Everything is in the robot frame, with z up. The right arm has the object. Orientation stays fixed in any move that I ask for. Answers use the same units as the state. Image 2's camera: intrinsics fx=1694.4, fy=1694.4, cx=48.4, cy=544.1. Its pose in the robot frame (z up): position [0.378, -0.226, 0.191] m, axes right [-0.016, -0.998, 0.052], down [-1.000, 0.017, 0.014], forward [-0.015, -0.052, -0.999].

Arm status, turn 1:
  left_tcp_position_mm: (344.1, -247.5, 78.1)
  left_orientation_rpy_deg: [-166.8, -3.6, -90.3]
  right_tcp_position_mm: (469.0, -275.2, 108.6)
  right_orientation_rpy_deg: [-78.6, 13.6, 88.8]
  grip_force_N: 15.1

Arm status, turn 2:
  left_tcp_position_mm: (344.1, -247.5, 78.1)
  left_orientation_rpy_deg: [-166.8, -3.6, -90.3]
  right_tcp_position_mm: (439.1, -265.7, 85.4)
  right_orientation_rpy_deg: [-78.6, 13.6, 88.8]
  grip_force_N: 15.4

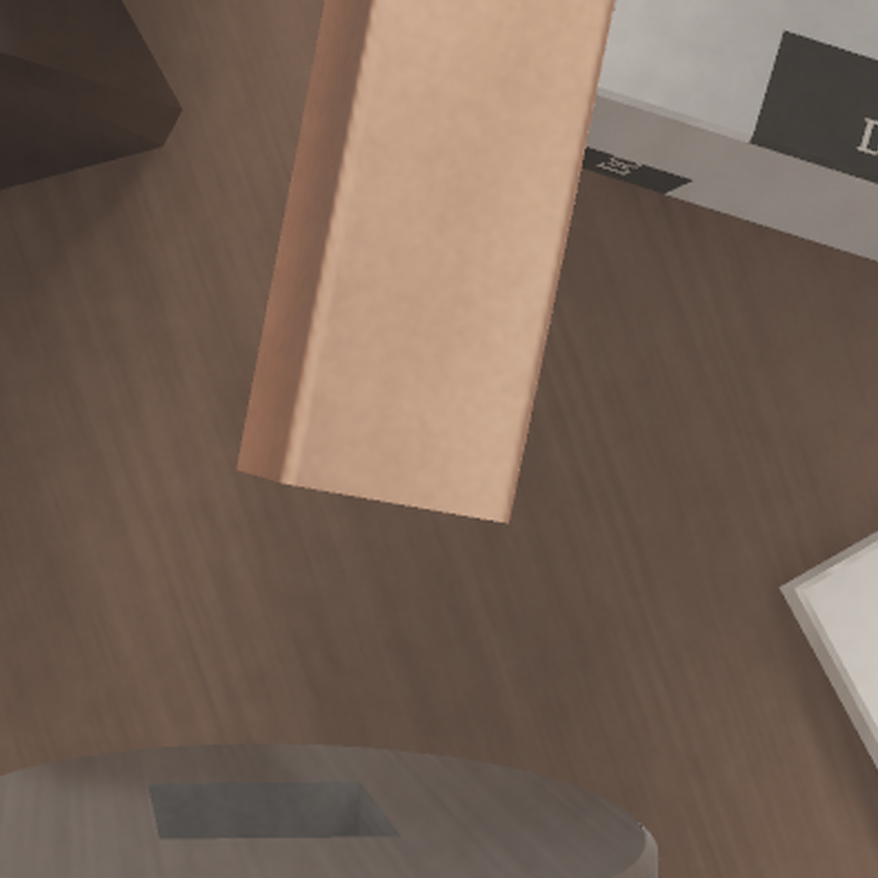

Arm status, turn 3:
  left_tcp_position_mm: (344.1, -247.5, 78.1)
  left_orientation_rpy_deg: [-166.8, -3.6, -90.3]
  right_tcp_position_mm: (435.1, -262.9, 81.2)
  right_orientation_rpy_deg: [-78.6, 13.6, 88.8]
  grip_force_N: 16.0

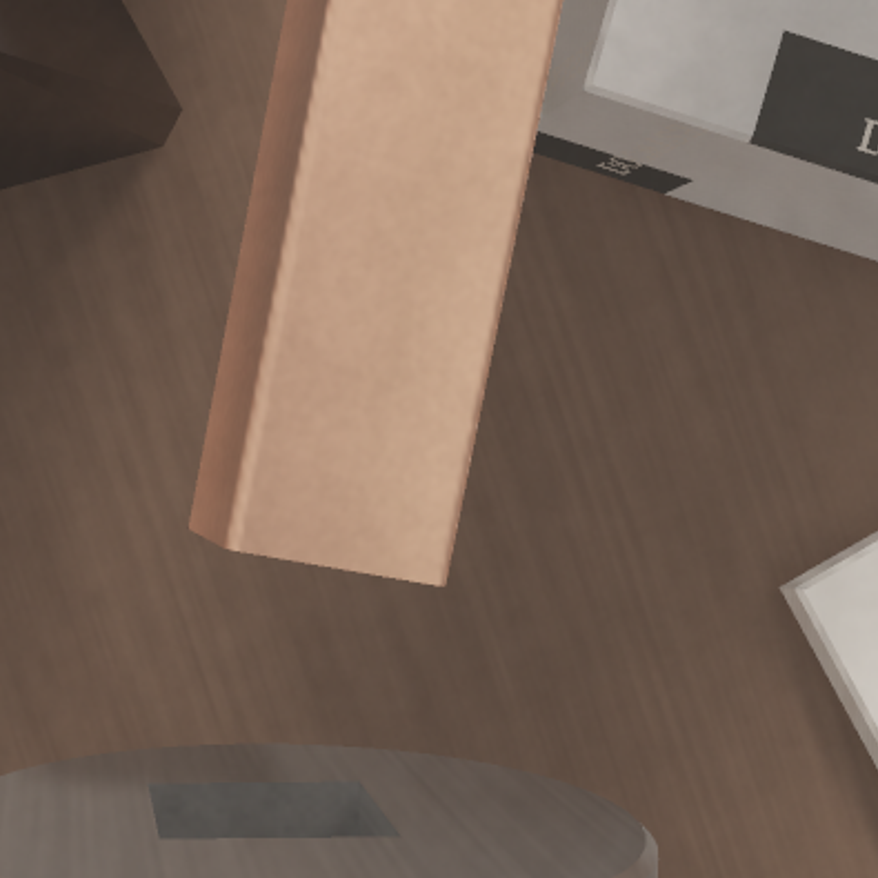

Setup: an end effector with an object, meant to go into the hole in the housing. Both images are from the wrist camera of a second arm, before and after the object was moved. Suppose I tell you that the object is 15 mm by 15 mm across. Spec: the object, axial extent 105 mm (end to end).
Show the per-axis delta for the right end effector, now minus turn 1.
(-33.9, 12.3, -27.4)
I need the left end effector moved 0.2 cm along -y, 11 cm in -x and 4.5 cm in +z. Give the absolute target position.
(234.1, -249.5, 123.1)
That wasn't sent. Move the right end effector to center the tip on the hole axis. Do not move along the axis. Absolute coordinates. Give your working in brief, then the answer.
Now at (435.1, -262.9, 81.2)
Move by (-0.2, 3.6, 2.7)
x: 435.1 - 0.2 = 434.9
y: -262.9 + 3.6 = -259.3
z: 81.2 + 2.7 = 83.9
Answer: (434.9, -259.3, 83.9)
